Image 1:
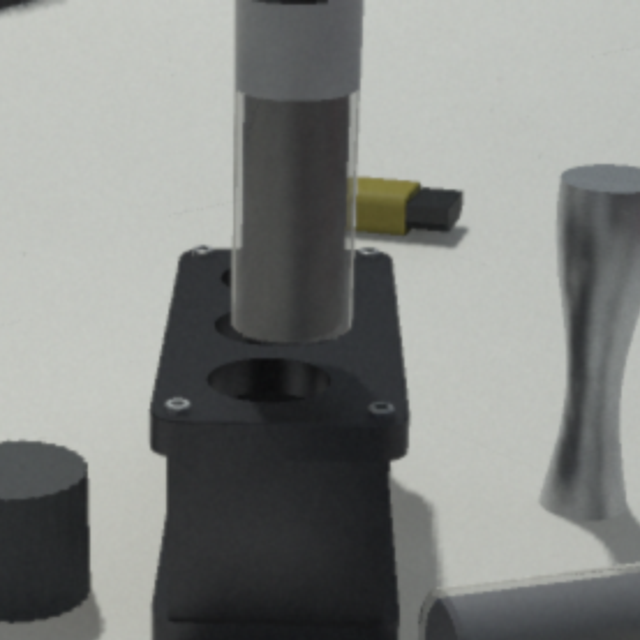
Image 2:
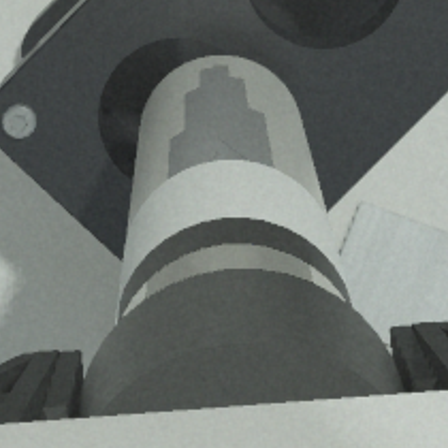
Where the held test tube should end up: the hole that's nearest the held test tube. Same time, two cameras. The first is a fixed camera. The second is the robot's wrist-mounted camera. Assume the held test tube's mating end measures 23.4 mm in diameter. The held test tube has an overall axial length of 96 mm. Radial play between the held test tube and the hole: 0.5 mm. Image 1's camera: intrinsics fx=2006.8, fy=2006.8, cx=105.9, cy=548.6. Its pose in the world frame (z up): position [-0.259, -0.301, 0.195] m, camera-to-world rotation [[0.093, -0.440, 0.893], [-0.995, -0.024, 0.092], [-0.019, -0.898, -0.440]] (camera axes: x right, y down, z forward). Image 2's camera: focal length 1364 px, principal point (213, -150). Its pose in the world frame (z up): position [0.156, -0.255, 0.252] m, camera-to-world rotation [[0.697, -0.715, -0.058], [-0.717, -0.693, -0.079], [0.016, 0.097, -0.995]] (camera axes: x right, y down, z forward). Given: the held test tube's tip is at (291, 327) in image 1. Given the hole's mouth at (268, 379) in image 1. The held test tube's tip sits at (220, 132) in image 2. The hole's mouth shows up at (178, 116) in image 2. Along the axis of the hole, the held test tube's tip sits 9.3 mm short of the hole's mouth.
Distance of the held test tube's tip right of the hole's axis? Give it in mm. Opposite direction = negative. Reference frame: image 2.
+6
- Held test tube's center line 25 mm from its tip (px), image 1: (294, 203)
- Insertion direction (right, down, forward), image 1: [0.02, 0.90, 0.44]
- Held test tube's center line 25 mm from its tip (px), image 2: (225, 192)
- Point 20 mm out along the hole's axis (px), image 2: (177, 159)
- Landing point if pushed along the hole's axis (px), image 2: (219, 114)
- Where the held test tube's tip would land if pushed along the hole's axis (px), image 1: (290, 371)
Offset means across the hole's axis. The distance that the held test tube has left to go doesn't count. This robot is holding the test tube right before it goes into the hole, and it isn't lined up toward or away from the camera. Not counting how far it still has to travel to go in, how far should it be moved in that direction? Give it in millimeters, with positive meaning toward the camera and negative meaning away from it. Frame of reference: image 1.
+5 mm
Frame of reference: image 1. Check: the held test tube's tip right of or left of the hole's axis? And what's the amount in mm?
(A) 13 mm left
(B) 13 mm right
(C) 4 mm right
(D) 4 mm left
C
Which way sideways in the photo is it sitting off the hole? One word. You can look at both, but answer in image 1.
right
